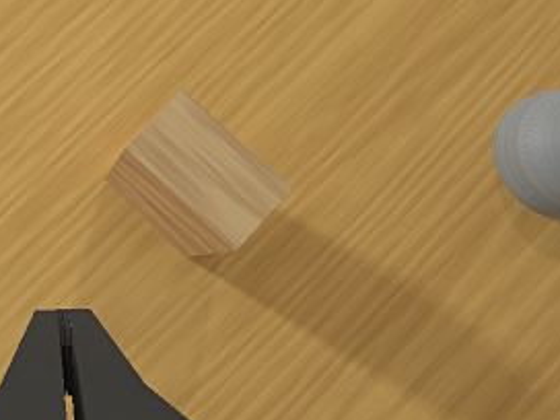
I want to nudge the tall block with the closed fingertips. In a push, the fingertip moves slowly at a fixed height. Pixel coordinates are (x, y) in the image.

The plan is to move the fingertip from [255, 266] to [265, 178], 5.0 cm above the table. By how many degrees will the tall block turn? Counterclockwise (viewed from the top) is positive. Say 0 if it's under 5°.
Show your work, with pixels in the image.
In the image, it goes mostly up.
The center of mass is at [184, 183]. Projected to the push's height, it's at [192, 178].
The push's line passes right of the center of mass.
Pushing up, right of the center of mass, turns it counterclockwise.
Answer: 27
